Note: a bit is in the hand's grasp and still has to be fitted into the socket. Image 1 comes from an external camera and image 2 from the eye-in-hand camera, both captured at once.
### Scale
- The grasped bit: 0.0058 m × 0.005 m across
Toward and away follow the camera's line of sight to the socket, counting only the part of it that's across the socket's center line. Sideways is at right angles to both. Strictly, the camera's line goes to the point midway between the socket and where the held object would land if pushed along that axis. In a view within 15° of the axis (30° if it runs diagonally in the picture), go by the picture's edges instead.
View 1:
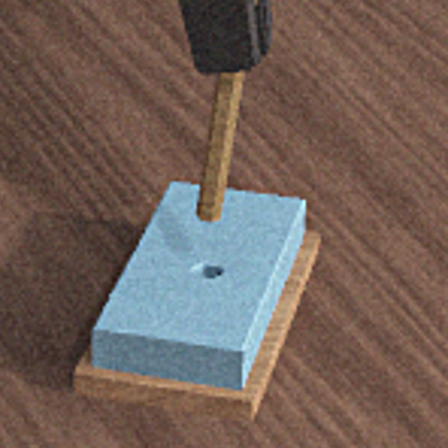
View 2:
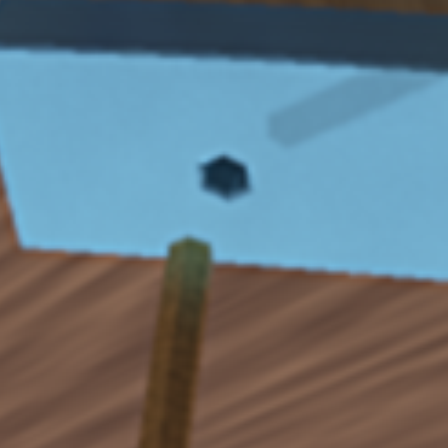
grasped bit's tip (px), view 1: (207, 218)
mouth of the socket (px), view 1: (208, 269)
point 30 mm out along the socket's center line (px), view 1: (212, 152)
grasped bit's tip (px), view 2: (191, 250)
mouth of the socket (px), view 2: (225, 177)
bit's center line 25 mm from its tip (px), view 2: (167, 421)
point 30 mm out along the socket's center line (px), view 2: (160, 353)
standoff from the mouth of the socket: 14 mm
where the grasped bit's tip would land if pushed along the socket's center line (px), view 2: (220, 174)
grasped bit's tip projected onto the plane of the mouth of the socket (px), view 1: (205, 270)

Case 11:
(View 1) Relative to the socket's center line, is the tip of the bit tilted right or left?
left

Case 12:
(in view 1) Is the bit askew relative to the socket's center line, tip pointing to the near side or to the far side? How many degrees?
near side, 7°
